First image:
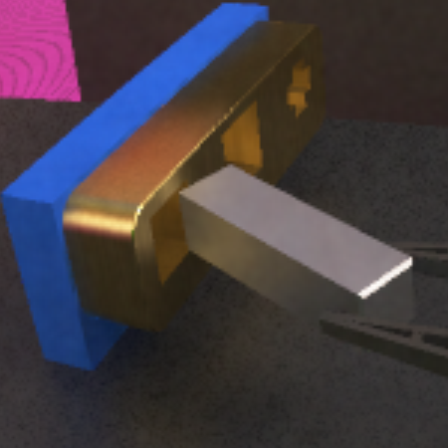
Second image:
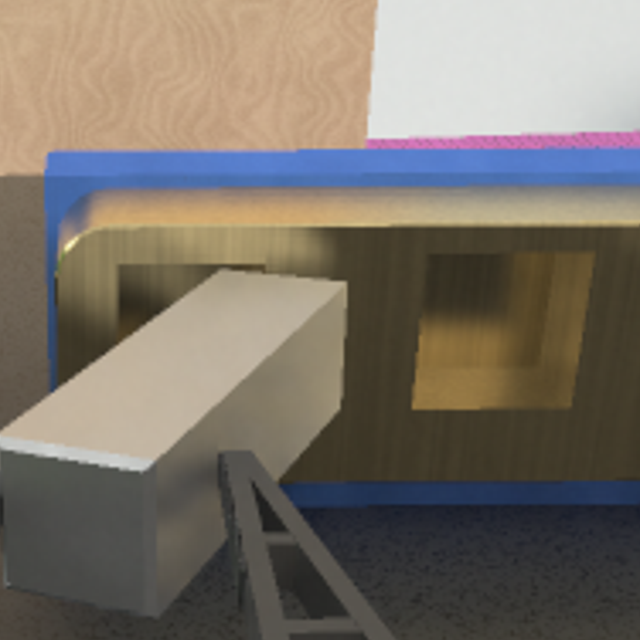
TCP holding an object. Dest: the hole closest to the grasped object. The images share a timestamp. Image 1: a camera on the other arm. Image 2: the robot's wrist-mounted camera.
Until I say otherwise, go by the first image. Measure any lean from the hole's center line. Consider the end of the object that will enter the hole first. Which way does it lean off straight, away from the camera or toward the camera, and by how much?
Away from the camera, 21°
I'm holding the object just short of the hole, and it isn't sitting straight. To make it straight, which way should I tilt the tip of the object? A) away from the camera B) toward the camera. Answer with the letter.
B
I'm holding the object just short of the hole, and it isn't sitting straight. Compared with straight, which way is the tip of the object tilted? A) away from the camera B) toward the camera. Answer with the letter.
A
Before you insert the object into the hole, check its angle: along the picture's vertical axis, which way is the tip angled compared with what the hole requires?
Up
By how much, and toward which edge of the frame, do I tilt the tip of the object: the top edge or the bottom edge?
15° toward the bottom edge
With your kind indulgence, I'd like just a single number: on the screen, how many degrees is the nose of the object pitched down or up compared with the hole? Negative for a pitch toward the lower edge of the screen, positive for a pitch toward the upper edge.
+15°
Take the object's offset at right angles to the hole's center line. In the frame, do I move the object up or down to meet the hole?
down
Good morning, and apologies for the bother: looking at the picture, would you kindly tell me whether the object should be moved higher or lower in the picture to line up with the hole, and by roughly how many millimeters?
Lower, by 10.1 mm
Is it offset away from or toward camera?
Away
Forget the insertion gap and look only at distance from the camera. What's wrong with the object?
Too far from the camera.
